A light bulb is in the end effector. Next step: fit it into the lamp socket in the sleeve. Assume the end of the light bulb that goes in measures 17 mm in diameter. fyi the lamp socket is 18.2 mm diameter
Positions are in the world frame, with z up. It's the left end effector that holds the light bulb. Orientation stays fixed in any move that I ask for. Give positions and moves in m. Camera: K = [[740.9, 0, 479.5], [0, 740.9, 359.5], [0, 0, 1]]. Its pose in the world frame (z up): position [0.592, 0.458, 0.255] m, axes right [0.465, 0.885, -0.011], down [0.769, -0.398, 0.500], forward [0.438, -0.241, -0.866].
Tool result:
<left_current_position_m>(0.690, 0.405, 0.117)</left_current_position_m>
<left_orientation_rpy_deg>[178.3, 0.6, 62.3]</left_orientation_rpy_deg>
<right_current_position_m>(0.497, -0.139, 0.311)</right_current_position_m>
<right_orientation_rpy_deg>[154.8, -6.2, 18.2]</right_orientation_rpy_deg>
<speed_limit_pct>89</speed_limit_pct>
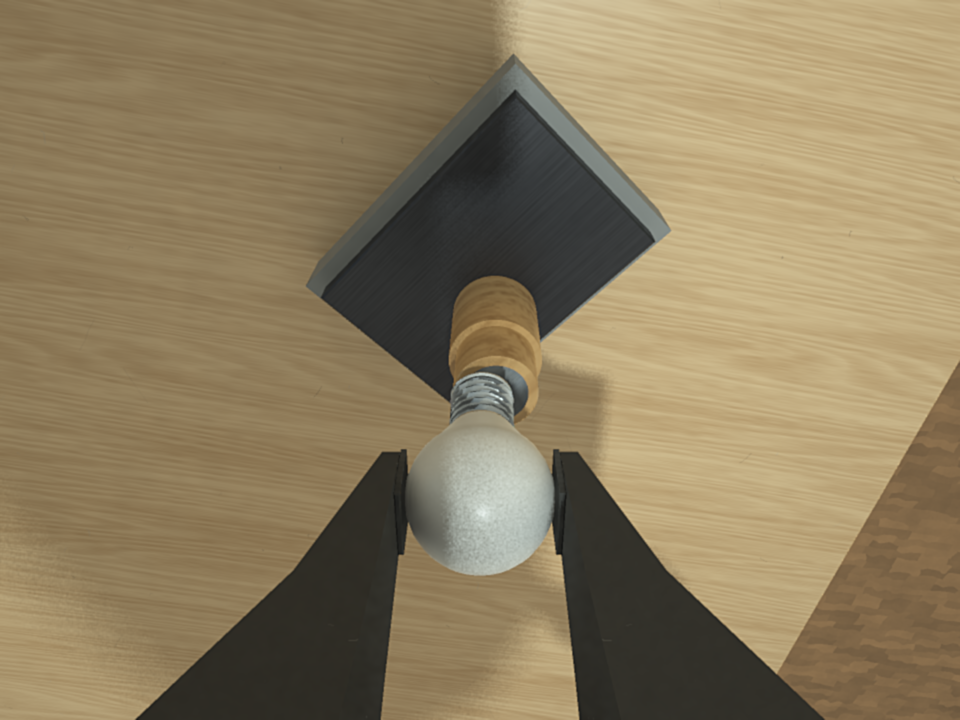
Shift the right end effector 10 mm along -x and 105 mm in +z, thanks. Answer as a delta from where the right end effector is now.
(-0.010, 0.000, 0.105)
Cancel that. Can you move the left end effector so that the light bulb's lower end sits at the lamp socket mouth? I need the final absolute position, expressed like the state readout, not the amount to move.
(0.694, 0.407, 0.112)
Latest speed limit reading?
89%
